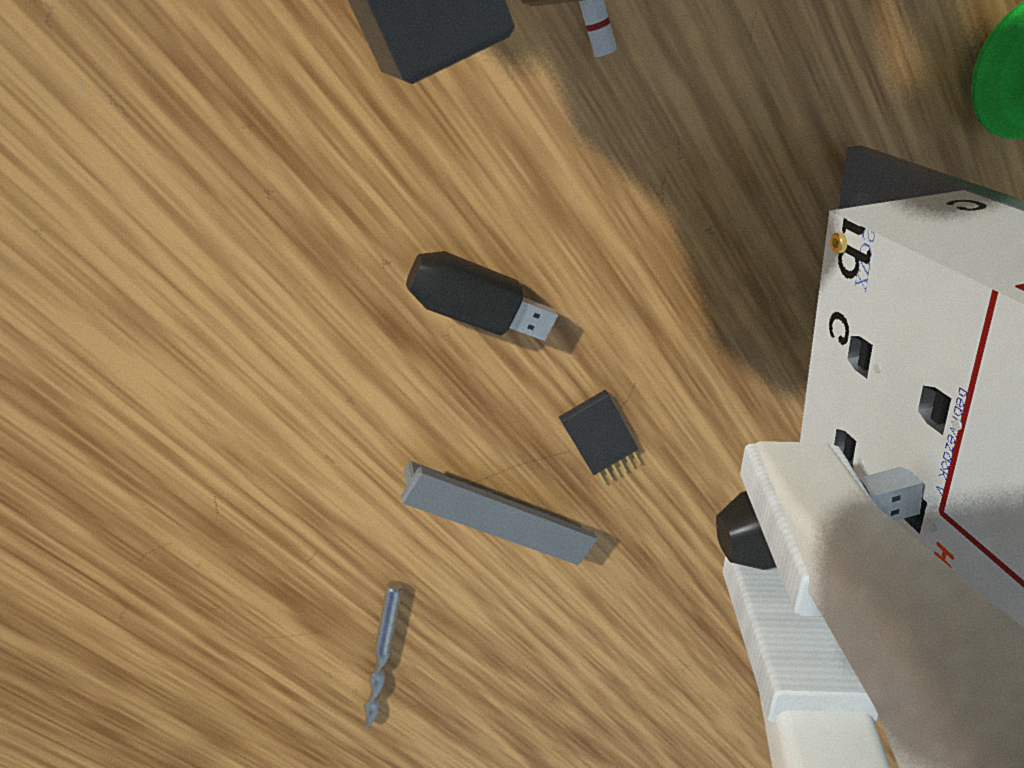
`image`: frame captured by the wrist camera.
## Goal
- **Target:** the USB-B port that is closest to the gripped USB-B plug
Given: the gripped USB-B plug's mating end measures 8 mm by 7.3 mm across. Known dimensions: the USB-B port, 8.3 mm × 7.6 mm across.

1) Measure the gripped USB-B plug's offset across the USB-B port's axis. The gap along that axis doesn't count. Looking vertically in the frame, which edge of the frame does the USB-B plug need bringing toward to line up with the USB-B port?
The bottom edge
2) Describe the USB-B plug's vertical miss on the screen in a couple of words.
Too far up
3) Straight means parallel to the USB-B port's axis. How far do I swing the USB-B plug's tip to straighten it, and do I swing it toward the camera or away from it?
7°, away from the camera
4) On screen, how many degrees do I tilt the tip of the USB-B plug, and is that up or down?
3°, down
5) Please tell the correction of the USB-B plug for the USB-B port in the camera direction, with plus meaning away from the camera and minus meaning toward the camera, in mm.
+5.9 mm
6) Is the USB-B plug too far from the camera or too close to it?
Too close to the camera, by 5.9 mm.
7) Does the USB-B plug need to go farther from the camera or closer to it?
Farther from the camera, by 5.9 mm.
